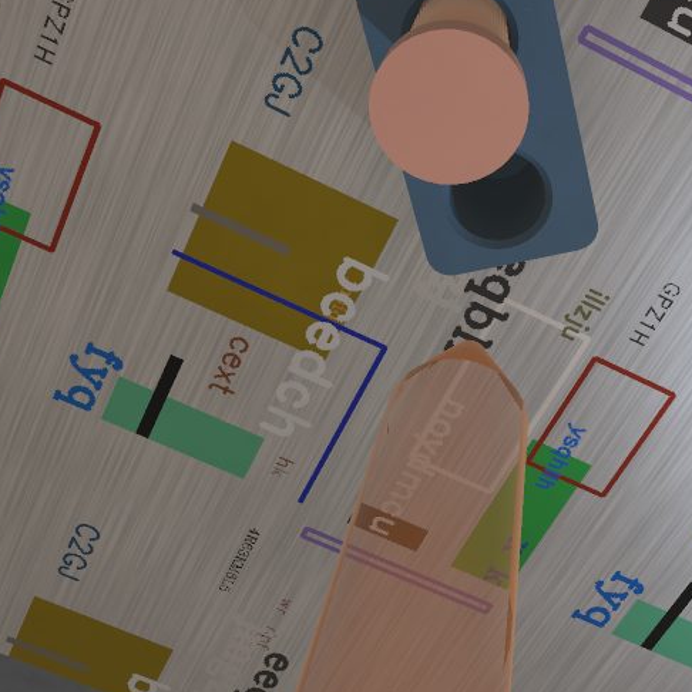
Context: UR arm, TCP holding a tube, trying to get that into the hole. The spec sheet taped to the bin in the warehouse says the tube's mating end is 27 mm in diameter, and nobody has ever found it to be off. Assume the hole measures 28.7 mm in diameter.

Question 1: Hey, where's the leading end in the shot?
[469, 353]

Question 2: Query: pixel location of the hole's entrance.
[497, 198]

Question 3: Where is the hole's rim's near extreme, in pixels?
[497, 152]

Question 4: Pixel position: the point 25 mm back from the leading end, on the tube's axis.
[456, 422]

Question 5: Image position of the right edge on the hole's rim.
[545, 198]

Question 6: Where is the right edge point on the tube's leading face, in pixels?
[485, 354]

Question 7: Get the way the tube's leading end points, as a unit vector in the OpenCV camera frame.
[0.11, -0.36, 0.92]

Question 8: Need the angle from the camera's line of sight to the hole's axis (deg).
21

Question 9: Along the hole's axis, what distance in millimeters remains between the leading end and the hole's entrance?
79.3 mm

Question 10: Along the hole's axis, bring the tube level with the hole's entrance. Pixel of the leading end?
[475, 215]

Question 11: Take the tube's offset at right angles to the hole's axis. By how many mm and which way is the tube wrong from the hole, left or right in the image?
6.5 mm left

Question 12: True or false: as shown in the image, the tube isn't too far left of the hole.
False

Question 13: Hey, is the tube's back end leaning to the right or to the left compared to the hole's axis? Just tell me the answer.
Left

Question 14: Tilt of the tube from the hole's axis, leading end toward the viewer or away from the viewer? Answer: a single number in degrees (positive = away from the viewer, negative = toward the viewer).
0

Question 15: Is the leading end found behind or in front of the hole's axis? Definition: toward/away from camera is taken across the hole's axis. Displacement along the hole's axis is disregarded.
Behind

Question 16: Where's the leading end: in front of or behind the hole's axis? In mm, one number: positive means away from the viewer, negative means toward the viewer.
5.5

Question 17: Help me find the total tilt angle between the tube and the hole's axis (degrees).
5
